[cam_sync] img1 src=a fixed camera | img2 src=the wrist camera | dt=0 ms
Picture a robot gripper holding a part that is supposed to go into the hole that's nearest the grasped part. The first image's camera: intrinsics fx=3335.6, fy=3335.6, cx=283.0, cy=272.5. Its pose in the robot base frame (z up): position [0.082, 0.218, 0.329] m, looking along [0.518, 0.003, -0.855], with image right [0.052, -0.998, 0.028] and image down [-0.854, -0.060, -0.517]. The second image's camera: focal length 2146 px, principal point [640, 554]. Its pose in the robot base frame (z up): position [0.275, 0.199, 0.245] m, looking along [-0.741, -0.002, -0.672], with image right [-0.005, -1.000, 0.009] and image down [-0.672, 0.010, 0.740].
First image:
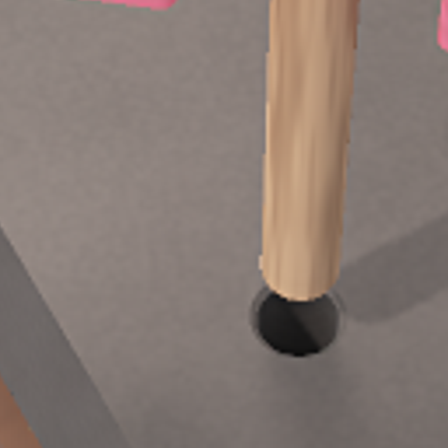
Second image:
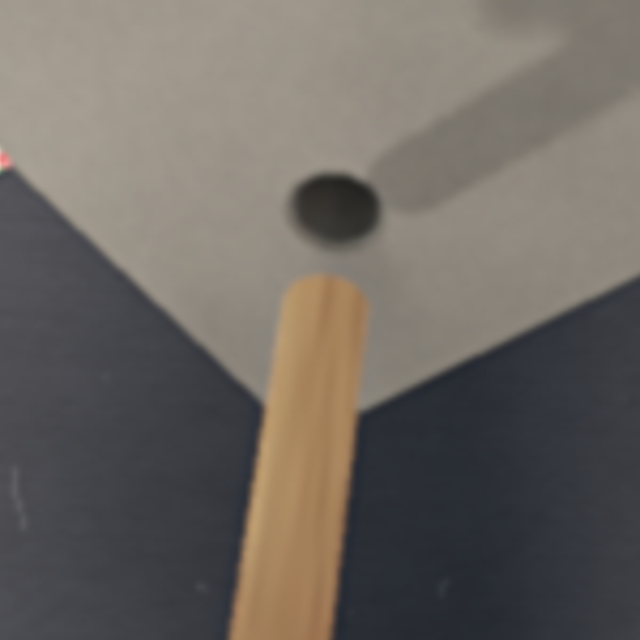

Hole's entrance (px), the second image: [337, 212]
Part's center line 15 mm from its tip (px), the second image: [300, 494]
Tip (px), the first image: [300, 266]
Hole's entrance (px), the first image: [298, 316]
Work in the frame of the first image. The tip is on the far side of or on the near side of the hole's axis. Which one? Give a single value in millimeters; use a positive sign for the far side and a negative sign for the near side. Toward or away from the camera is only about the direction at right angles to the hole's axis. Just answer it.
-0.8
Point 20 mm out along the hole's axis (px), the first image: [309, 147]
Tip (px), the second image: [326, 307]
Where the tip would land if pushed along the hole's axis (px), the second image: [337, 223]
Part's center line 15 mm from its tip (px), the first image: [307, 136]
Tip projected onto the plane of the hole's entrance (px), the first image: [296, 328]
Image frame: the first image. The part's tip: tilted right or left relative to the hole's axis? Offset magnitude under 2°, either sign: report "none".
none
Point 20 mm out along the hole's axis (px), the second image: [305, 445]
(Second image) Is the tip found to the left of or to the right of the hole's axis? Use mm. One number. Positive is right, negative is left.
0.1
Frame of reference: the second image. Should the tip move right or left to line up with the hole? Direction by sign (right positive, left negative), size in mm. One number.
-0.1
